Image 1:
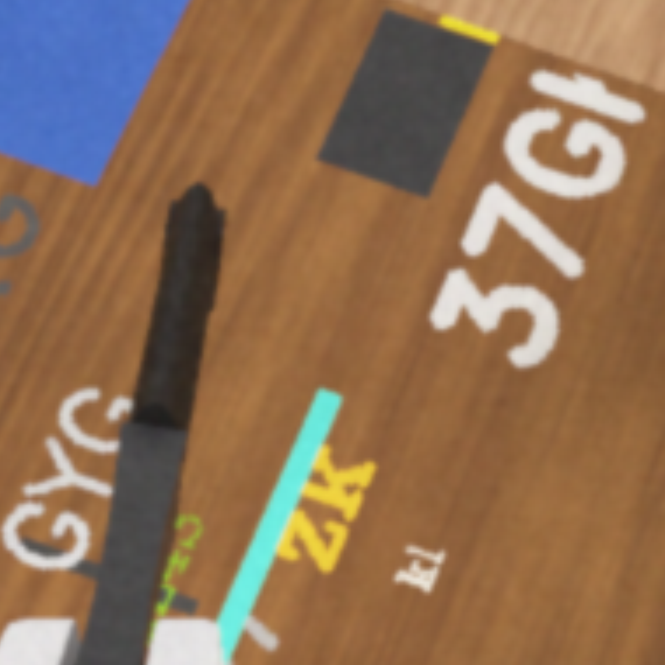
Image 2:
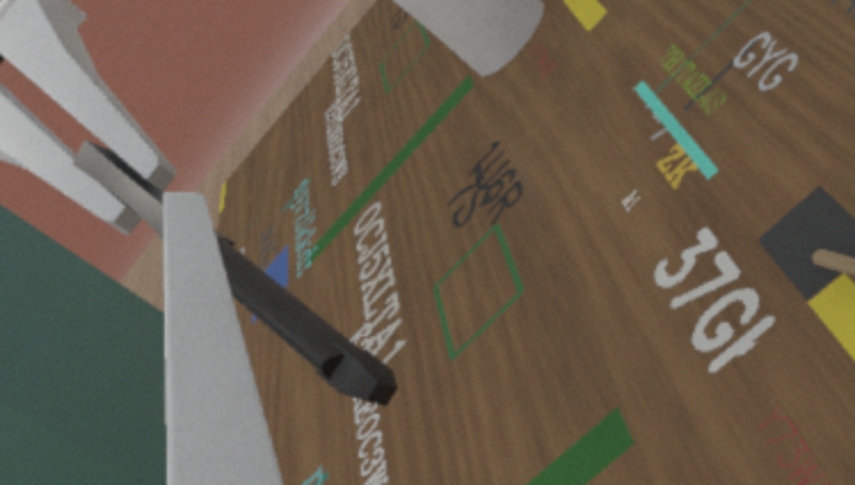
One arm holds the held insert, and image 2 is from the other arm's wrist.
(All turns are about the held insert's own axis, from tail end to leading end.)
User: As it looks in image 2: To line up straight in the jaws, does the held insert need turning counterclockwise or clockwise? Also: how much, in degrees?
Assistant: 11.6° clockwise
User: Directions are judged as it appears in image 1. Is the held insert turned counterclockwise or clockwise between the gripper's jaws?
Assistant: Clockwise
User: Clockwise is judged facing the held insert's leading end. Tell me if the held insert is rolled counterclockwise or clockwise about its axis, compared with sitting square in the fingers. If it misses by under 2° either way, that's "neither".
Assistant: Counterclockwise
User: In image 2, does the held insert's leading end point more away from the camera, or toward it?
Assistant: Toward
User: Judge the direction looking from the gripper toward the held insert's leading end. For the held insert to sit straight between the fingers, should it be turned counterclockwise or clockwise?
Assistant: Counterclockwise
